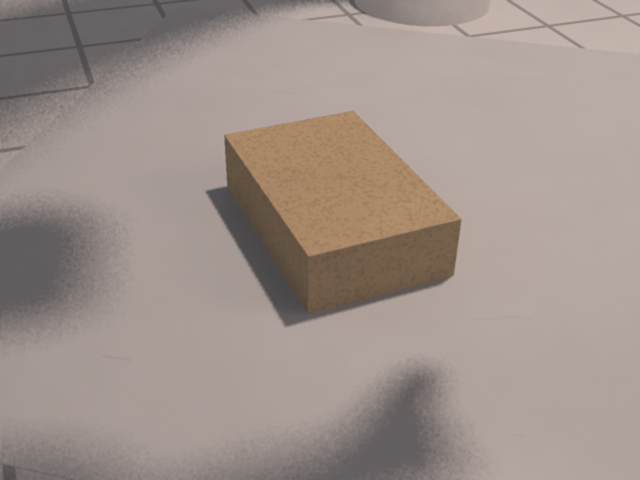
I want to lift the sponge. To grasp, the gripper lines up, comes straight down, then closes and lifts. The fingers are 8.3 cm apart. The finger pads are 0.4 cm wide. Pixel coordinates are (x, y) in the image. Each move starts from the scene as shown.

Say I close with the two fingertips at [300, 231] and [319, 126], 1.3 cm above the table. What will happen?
A finger hits the sponge on the way in.

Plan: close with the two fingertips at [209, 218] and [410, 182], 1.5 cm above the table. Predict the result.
It's held firmly, and lifts cleanly.

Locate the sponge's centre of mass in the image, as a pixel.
[333, 201]

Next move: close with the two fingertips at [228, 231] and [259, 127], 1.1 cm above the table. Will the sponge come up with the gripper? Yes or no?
No

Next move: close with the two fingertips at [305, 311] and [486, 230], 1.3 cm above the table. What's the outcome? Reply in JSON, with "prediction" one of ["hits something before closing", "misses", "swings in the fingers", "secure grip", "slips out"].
{"prediction": "slips out"}

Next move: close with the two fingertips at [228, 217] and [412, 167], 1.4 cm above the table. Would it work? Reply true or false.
true

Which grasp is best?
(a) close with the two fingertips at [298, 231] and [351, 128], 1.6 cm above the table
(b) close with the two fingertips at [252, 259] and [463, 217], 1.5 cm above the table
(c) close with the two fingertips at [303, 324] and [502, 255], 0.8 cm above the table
(b)

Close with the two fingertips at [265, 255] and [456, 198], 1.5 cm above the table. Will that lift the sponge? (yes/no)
yes

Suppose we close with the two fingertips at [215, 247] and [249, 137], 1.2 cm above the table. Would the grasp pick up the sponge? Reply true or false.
false
